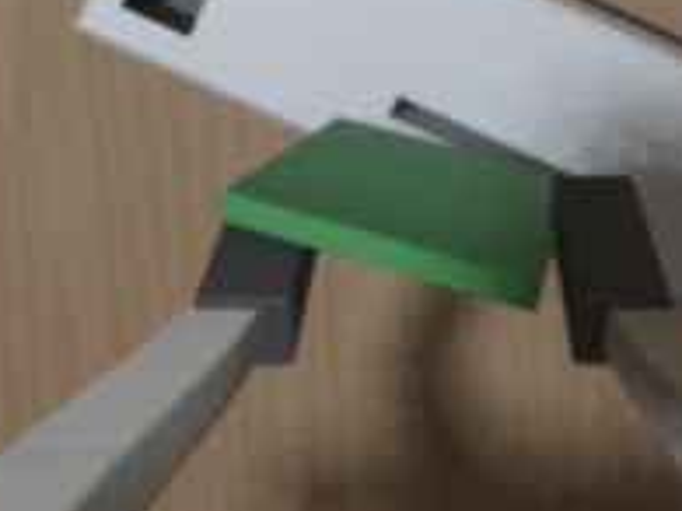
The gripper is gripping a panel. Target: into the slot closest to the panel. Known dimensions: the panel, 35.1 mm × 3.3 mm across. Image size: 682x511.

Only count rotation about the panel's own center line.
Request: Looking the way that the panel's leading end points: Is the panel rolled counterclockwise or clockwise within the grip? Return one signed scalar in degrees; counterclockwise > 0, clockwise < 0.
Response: -13
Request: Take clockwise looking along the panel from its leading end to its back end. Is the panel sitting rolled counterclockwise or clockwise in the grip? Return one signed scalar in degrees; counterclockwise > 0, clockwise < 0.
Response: 13
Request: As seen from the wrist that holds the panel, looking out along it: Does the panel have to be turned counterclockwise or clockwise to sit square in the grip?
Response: counterclockwise
